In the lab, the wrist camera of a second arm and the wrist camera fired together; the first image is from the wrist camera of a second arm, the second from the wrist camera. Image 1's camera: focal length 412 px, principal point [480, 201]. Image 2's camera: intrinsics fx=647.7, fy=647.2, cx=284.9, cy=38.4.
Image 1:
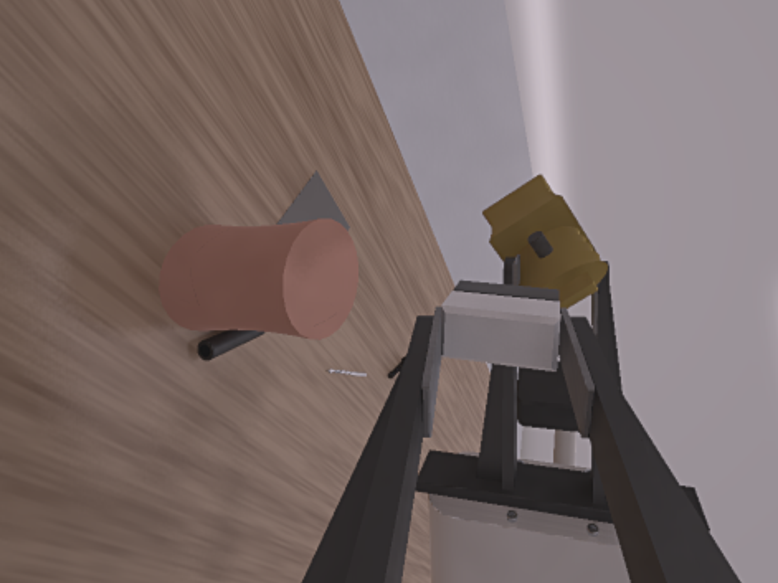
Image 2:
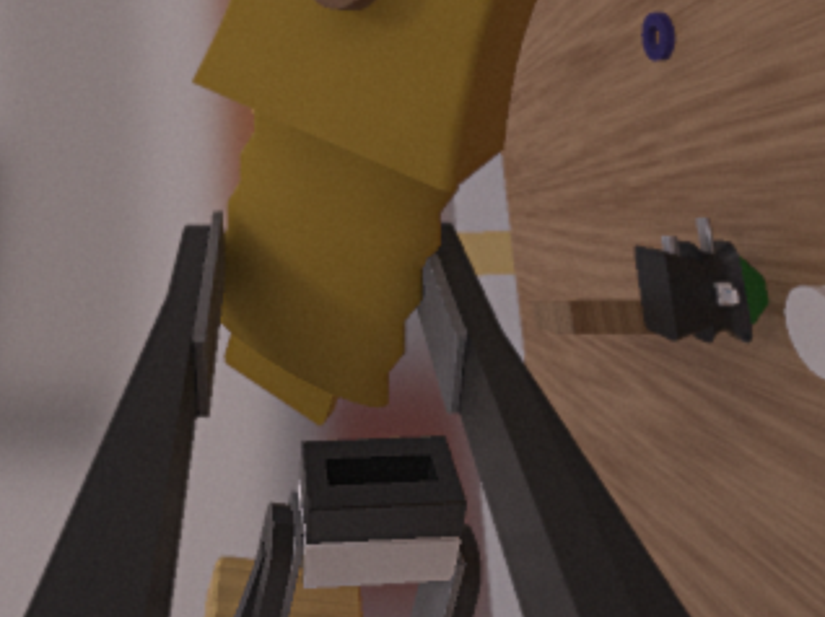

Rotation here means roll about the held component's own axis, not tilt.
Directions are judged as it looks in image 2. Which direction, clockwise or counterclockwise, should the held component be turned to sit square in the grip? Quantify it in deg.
30.6° counterclockwise
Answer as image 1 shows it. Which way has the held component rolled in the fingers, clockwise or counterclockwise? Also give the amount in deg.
30.6° counterclockwise
